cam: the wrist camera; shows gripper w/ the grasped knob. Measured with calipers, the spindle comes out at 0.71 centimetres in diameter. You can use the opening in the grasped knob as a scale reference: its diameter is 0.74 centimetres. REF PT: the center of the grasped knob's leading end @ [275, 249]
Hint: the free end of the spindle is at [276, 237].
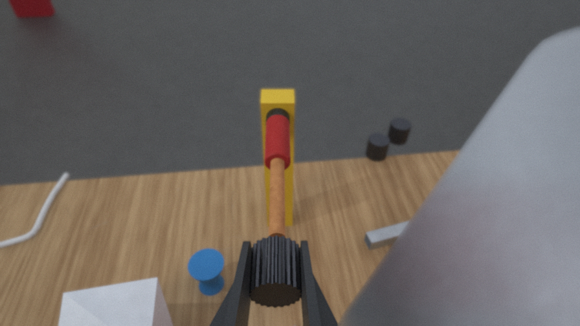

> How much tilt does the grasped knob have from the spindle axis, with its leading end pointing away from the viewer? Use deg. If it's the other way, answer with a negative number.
0
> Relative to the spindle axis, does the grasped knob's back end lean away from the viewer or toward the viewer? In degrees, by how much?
0 degrees
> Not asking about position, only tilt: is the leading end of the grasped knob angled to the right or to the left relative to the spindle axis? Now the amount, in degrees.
0 degrees
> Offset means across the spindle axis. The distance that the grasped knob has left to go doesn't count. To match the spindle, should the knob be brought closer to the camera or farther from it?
Farther
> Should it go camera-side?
No.
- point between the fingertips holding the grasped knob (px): [276, 257]
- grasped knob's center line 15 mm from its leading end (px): [275, 285]
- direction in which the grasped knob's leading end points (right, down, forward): [-0.02, -0.70, 0.72]
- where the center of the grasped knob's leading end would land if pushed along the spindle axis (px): [276, 230]
